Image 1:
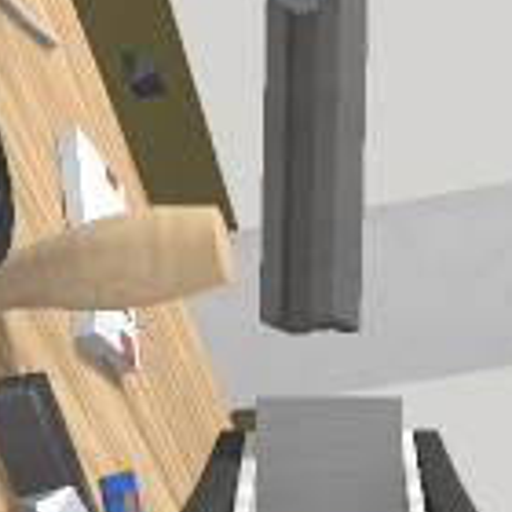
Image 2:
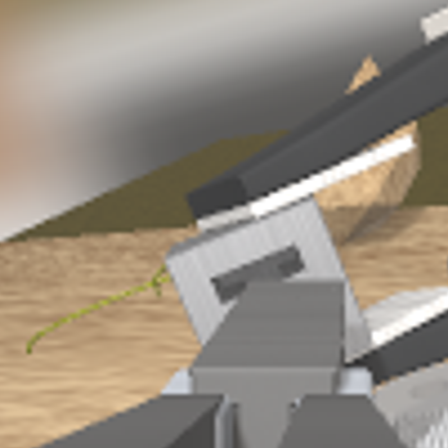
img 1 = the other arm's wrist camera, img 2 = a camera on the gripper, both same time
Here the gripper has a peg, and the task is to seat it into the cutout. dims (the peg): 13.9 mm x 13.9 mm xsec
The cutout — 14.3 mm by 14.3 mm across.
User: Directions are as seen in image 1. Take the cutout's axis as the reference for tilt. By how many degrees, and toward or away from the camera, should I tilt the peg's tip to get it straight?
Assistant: 6 degrees, away from the camera.
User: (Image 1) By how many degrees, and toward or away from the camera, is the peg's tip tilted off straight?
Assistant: 6 degrees, toward the camera.
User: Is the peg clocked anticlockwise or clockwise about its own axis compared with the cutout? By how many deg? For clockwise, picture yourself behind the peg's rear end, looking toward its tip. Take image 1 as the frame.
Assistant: clockwise, 22°
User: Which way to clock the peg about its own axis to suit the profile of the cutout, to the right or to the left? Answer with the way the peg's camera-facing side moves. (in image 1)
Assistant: right
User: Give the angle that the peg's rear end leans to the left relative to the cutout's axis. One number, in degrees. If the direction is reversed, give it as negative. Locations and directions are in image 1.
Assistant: -1
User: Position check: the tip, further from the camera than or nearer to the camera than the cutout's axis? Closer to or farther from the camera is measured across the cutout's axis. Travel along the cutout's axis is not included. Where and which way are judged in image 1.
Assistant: nearer
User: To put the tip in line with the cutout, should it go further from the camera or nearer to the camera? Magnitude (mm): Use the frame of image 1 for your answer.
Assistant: further, 2.7 mm
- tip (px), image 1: (310, 328)
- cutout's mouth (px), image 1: (329, 395)
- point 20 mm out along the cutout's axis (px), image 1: (329, 285)
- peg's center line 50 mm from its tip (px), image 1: (317, 48)
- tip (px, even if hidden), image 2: (298, 326)
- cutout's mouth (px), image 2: (270, 303)
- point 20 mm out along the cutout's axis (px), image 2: (275, 320)
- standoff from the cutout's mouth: 12.0 mm
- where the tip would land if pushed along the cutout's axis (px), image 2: (294, 315)
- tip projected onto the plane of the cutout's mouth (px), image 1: (311, 395)
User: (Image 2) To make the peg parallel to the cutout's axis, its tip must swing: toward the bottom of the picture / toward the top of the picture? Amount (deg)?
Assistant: down, 1°
